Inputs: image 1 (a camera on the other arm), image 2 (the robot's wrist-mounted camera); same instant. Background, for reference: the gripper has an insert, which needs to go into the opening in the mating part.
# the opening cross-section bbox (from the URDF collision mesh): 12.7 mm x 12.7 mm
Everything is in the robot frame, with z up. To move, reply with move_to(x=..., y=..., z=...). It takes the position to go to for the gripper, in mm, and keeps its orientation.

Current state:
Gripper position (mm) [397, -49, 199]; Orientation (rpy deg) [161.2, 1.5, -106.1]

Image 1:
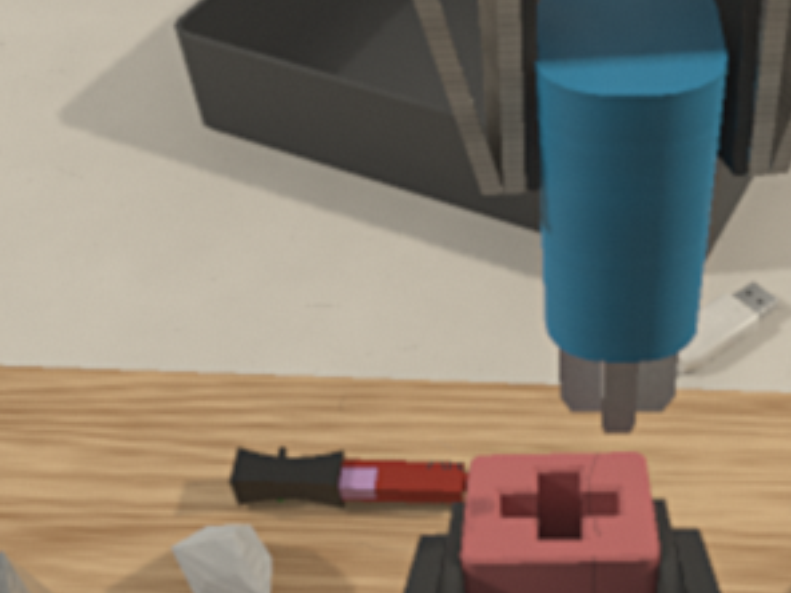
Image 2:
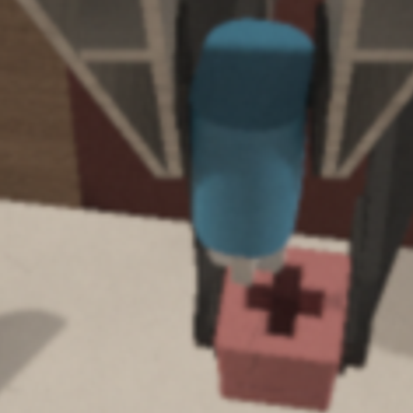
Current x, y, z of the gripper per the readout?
[397, -49, 199]
